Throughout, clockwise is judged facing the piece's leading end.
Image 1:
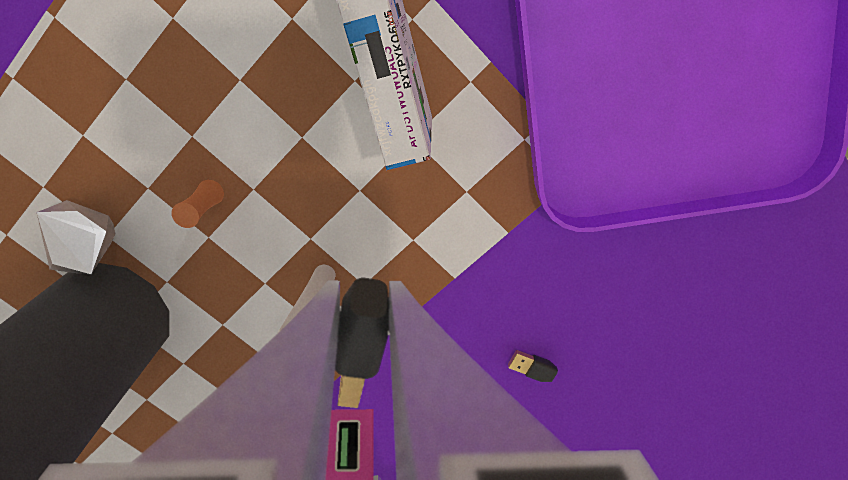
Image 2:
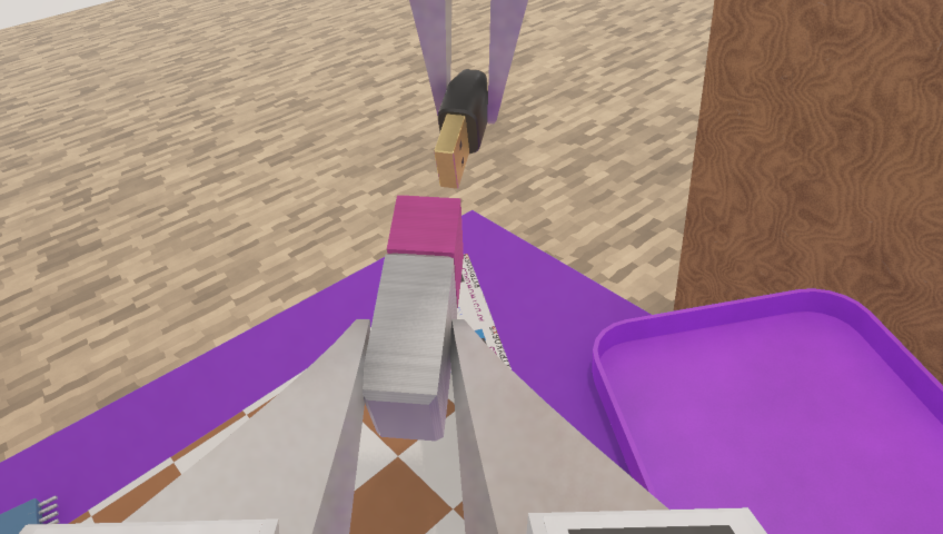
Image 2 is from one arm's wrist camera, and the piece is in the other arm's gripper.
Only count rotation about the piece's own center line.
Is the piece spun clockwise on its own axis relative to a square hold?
No
